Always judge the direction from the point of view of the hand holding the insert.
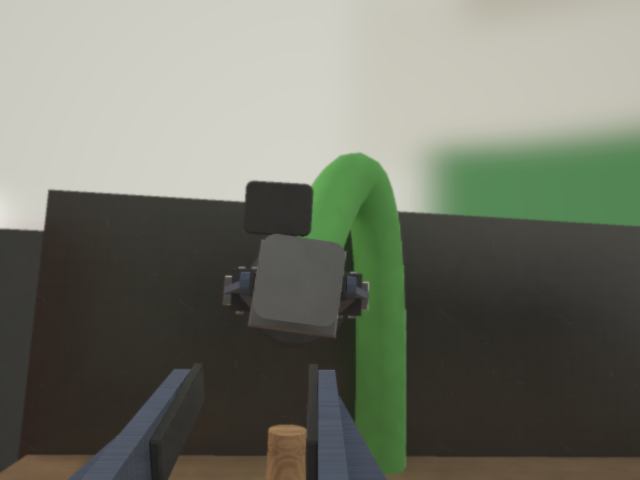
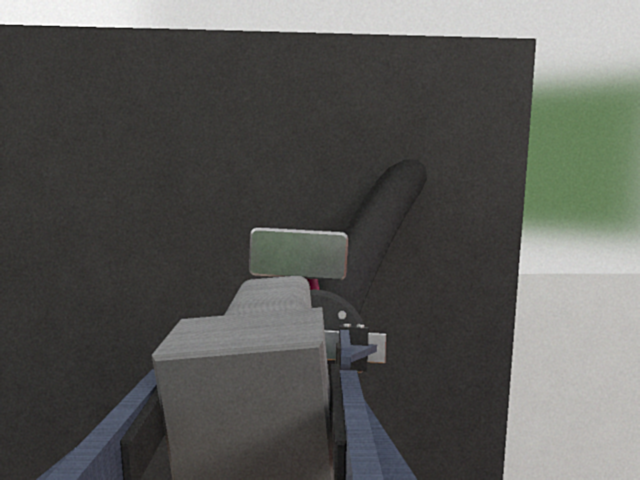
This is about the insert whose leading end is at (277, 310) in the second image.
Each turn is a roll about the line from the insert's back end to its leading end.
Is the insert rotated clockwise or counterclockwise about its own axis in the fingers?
Counterclockwise
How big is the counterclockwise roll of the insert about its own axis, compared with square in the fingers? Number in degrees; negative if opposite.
5
